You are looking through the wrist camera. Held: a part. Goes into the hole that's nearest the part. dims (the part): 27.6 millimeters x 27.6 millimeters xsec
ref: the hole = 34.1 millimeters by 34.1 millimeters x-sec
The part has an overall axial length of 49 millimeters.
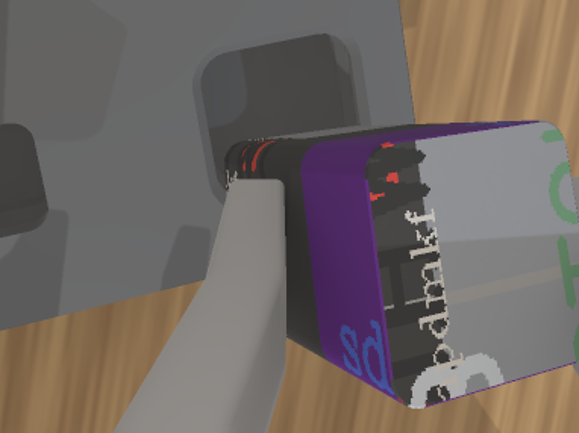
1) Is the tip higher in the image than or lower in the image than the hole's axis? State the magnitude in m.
0.0030 m lower
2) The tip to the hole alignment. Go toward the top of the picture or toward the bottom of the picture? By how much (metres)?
0.0030 m up
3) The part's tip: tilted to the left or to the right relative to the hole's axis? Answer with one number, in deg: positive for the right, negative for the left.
-11
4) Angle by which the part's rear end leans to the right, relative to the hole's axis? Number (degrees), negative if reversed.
11
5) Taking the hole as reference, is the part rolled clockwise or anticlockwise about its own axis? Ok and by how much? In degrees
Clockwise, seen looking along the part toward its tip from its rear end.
7 deg clockwise
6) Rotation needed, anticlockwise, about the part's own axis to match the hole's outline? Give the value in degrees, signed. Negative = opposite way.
7
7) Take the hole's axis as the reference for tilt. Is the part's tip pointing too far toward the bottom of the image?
Yes
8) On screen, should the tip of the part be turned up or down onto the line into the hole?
up
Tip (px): (308, 217)
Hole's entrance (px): (286, 119)
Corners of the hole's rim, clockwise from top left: (196, 60), (348, 29), (370, 174), (223, 209)
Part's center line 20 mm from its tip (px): (364, 229)
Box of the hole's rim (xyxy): [196, 29, 370, 209]
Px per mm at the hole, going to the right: 4.4
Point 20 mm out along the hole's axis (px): (307, 148)
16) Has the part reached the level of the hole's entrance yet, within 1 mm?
No
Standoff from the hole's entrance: 0.0450 m
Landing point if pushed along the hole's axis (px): (260, 134)
